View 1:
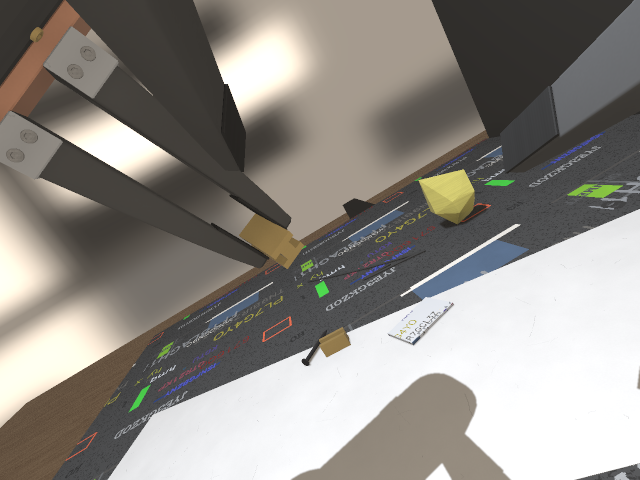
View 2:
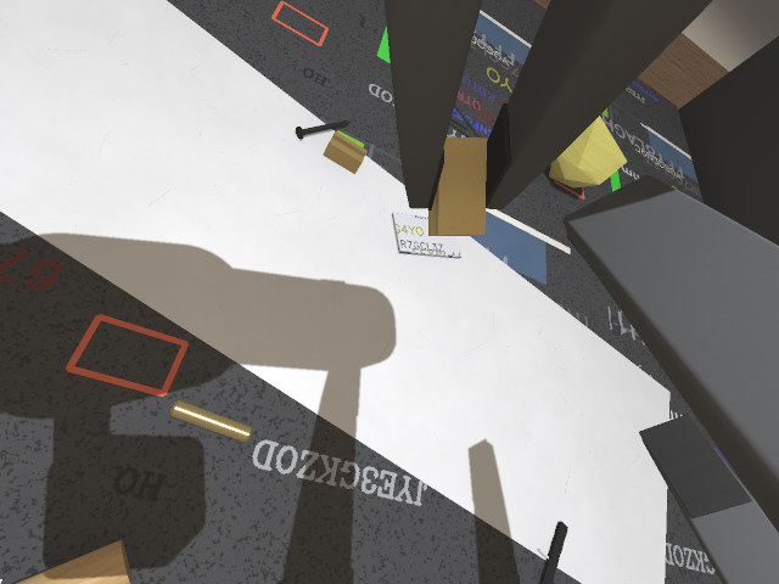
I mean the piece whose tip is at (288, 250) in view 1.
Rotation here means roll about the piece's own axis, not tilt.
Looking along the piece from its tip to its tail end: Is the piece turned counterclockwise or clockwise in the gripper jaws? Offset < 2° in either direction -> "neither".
clockwise

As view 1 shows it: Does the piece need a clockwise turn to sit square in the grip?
no

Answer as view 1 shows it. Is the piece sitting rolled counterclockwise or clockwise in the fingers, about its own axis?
clockwise
